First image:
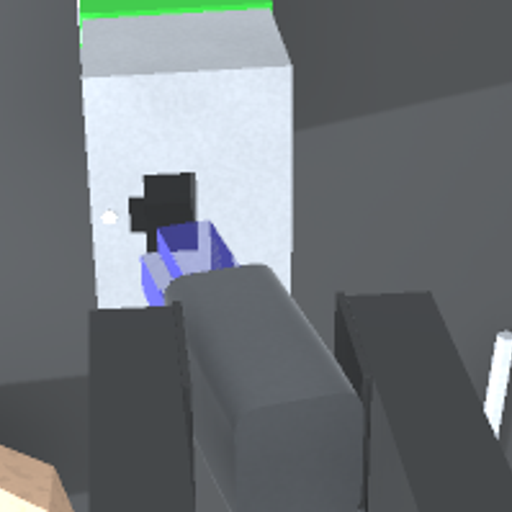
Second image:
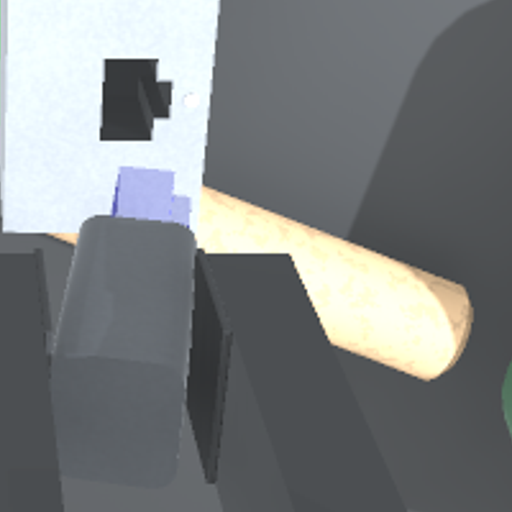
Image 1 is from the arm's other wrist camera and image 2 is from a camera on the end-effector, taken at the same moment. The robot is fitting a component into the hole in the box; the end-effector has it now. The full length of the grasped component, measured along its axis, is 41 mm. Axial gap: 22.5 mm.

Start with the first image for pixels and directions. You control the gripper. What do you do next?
Tilt the component's back end 12° to the left, pivoting on its tip. Shift the component 0.9 mm to the left and 4.4 mm away from the viewer. Then push it straight in.
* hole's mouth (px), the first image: (171, 213)
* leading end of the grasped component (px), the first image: (184, 264)
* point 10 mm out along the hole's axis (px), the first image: (175, 247)
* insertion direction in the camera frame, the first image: [0.00, -0.43, 0.90]
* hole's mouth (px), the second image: (128, 99)
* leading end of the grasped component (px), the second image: (144, 209)
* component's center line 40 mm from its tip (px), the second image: (114, 415)
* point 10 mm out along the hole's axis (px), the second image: (138, 131)
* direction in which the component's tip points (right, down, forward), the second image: [0.20, -0.44, 0.88]
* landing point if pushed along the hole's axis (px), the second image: (122, 129)
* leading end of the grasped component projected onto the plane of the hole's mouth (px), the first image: (174, 184)
